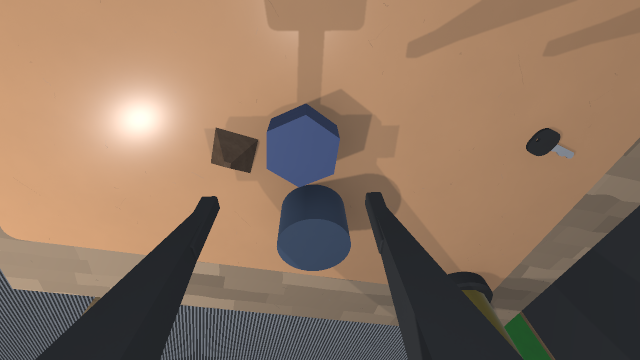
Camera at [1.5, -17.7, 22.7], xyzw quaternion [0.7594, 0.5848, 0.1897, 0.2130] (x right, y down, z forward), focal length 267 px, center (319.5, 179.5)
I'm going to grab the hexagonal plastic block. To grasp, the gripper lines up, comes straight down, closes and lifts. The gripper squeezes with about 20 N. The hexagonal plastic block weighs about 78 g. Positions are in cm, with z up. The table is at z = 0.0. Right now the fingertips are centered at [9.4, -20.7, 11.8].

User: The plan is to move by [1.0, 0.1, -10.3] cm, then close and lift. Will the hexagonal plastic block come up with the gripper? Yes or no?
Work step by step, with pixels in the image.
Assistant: Open fingertips: [258, 136] and [346, 134]
Their height above the table: 1.5 cm
Way in: clear.
The fingers overlap it by 1.4 cm from their tips.
Width at the pads: 5.9 cm
Once gripped, the pads press on it head-on.
Weight: about 78 g
Center of mass: [302, 146], 1.1 cm horizontally from the middle of where it's gripped
The pads can hold that.
Answer: Yes
